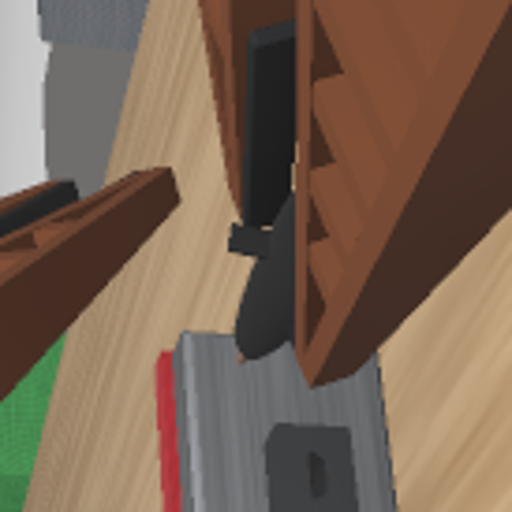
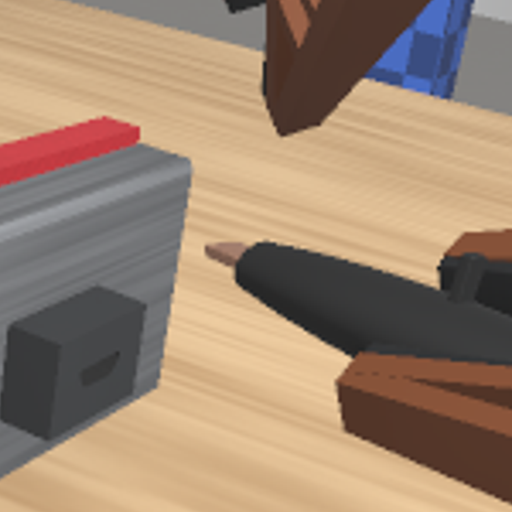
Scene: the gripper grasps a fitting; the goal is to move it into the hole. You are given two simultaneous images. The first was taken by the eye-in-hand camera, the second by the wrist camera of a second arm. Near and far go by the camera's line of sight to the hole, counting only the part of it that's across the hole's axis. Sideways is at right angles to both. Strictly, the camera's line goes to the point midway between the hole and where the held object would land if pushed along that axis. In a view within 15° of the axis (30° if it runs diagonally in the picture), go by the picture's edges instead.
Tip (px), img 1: (244, 346)
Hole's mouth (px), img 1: (318, 475)
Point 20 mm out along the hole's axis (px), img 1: (368, 399)
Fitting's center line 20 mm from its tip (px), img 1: (288, 281)
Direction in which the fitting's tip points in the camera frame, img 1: [-0.23, 0.23, 0.94]
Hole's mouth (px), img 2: (99, 370)
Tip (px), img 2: (219, 249)
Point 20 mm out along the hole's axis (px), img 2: (280, 444)
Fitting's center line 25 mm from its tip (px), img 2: (424, 337)
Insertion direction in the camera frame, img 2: [-0.85, -0.33, 0.42]
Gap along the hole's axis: 2 mm
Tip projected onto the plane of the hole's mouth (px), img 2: (203, 243)
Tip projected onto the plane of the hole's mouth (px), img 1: (240, 353)

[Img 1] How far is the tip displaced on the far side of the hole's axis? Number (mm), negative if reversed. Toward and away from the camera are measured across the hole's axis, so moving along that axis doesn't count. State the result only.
11

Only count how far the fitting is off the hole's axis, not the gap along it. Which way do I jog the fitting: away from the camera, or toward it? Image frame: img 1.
toward

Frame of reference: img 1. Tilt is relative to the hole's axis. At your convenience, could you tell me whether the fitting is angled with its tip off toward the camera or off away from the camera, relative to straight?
Away

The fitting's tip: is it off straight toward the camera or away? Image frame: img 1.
Away, by 8°.

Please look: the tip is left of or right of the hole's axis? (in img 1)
Left

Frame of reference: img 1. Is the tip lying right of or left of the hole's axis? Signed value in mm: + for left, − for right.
17

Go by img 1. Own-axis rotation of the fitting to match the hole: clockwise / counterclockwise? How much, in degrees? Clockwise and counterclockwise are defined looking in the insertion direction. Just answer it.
Counterclockwise, 9°

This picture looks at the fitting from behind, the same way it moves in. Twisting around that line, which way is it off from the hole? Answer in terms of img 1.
Clockwise.

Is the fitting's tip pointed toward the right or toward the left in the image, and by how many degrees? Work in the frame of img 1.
Toward the left, 4°

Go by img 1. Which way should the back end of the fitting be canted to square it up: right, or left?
It should be canted left.
